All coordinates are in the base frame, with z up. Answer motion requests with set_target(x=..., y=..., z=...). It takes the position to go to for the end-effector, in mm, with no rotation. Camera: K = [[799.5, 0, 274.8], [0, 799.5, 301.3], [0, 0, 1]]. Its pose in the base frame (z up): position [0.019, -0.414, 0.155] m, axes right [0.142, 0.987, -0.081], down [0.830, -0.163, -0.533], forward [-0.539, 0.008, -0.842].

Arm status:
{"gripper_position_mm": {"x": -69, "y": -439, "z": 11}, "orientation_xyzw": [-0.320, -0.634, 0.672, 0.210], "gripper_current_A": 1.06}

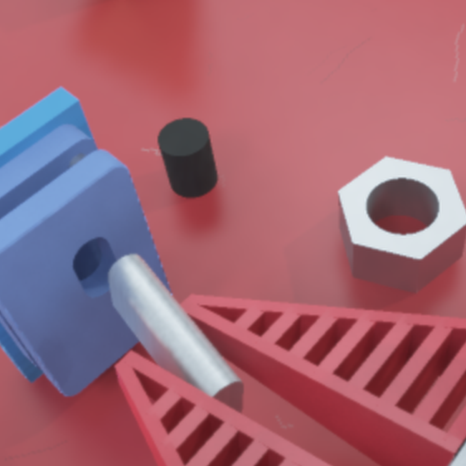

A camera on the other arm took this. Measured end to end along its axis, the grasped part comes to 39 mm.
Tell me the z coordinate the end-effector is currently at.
11 mm
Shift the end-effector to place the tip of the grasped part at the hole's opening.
set_target(x=-74, y=-446, z=11)
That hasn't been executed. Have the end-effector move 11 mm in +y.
set_target(x=-69, y=-428, z=11)
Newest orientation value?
[-0.320, -0.634, 0.672, 0.210]
